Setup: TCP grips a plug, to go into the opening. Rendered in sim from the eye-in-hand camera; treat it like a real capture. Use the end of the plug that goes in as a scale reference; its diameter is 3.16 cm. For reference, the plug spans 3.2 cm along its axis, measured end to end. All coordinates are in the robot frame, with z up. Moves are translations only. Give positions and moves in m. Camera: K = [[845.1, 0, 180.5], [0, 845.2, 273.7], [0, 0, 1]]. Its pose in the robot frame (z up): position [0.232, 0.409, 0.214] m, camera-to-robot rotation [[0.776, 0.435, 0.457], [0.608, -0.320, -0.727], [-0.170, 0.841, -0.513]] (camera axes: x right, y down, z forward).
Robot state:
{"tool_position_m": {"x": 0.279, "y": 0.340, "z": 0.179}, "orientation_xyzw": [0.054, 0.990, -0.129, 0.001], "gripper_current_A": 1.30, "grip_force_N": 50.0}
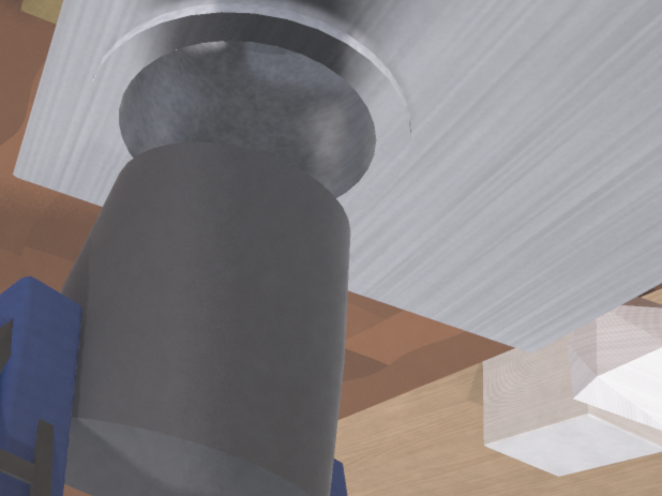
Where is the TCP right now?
{"x": 0.279, "y": 0.340, "z": 0.179}
